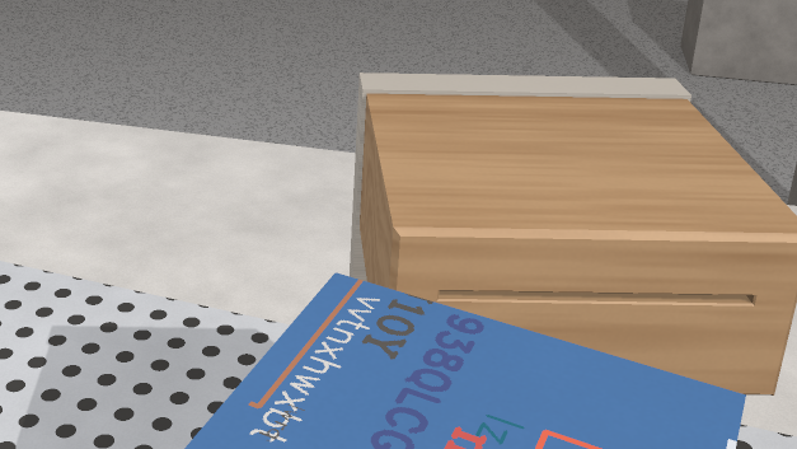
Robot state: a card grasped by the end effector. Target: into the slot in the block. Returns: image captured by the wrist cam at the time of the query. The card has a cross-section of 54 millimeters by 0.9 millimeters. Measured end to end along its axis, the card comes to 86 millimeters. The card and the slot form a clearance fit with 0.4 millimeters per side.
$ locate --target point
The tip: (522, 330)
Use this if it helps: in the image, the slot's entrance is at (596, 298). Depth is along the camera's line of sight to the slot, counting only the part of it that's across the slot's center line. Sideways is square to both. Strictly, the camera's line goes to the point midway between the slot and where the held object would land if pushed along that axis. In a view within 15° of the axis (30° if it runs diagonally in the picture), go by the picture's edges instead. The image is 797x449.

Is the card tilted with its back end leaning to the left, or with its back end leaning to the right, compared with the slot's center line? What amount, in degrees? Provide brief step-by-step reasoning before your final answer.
Tip at (522, 330)
20 mm back along its center line: (471, 426)
If it were straight, that would be at (561, 436)
The difference has a component of 79.2 px to the left
At about 8.81 px/mm, that's 79.2 / 8.81 = 9.0 mm
Its back end leans asin(9.0 / 20) = 27° that way, so its tip points to the right
Answer: left, 27 deg
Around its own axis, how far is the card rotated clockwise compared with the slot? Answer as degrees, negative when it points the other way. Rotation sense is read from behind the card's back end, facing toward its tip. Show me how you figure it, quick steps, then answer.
Across its tip, its midline runs from (344, 277) to (733, 393)
Matched to the slot, that would run from (344, 274) to (732, 396)
So it's rolled about 1° anticlockwise
Answer: -1
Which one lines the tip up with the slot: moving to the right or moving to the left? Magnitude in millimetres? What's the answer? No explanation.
right, 11.9 mm
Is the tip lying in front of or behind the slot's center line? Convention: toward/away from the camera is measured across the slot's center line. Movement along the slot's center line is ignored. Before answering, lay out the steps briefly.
Tip at (522, 330), slot at (596, 298)
Gap along the axis ≈ 39.6 mm
Pushed straight in, it lands at (470, 188)
Its miss has a component of 148.6 px toward the viewer
Scale that way ≈ 5.06 px/mm
Offset = 148.6 / 5.06 = 29.4 mm
Answer: in front
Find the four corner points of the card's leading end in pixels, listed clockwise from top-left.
(344, 274), (733, 390), (732, 396), (344, 279)
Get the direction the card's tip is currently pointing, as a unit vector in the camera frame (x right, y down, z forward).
[0.48, -0.36, 0.80]
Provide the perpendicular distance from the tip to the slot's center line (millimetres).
31.7 mm
